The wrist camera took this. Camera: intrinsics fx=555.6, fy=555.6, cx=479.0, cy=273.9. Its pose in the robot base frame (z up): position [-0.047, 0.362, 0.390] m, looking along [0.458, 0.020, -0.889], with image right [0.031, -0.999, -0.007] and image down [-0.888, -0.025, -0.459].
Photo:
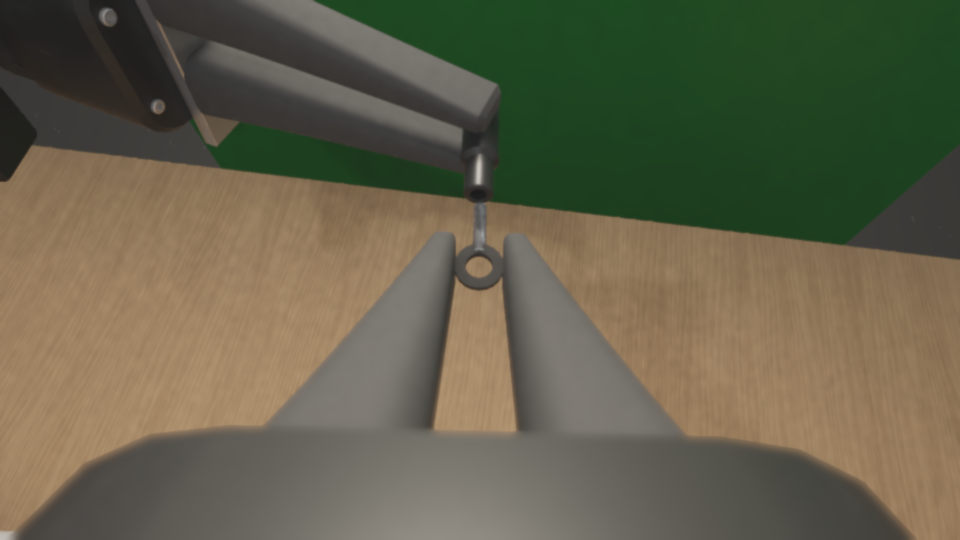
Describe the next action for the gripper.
Tilt the held bolt's rear end 6° nearer to the camera, pivoting on its tip. Move the held bolt 0.7 mm to the left and 4.4 mm nearer to the camera. Then slide it straight in.
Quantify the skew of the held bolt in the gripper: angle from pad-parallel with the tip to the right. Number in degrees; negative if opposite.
0
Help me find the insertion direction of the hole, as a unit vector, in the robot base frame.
[1.00, 0.00, -0.08]
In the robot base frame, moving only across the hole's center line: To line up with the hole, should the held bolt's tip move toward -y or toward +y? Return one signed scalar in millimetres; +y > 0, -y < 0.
+0.6
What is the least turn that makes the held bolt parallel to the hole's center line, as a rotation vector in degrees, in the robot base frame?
[0, 6, -1]
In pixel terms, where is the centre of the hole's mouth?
(478, 195)
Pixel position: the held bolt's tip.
(480, 205)
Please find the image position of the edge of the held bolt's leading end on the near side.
(480, 202)
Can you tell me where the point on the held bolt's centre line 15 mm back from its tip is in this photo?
(479, 251)
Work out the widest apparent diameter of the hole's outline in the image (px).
16
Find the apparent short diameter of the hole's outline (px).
11
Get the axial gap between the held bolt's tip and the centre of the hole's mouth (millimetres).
0.3
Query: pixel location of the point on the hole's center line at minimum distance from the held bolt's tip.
(478, 196)
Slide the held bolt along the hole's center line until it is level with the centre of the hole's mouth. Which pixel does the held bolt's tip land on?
(480, 205)
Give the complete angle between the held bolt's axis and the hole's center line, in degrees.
6
